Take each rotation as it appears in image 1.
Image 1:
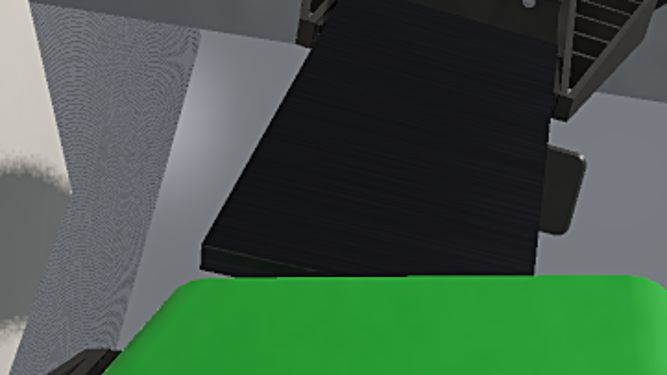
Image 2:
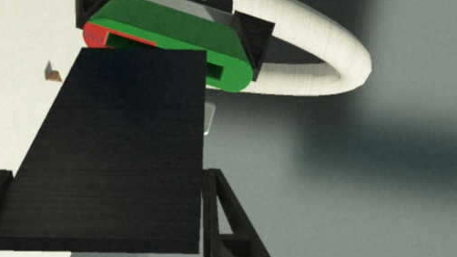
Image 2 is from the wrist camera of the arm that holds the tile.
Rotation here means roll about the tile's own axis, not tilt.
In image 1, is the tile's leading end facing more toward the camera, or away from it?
Toward

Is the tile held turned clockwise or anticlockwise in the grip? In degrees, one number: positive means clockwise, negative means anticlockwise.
0
